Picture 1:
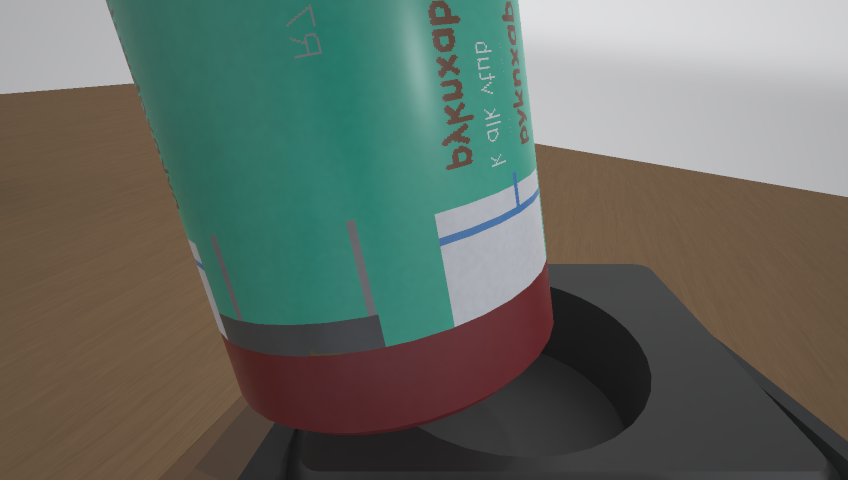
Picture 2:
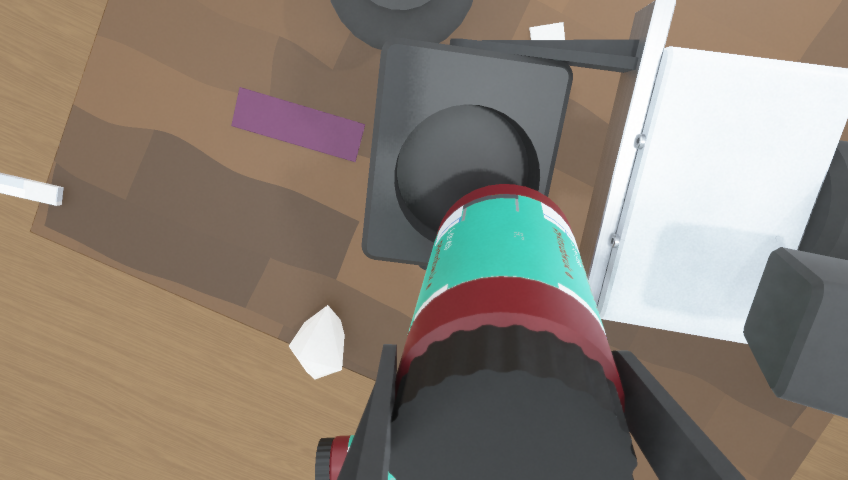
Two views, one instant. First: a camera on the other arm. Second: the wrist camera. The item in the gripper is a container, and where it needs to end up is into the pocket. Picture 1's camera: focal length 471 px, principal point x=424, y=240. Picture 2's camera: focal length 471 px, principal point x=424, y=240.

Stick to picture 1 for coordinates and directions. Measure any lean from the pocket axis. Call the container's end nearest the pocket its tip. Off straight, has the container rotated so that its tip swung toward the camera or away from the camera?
Toward the camera

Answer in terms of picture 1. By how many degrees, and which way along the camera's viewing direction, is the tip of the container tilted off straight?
6.5° toward the camera

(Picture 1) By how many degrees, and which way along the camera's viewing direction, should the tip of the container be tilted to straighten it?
6.5° away from the camera

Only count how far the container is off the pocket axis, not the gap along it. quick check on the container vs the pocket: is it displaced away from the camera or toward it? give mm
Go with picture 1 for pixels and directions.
toward the camera, 16.0 mm

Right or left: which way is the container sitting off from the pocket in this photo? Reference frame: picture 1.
left

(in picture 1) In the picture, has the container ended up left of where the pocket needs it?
Yes

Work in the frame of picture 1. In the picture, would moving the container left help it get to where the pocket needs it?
No

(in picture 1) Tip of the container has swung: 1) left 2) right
2

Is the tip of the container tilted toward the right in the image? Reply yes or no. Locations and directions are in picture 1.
yes

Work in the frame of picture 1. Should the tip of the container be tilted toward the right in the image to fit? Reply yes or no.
no
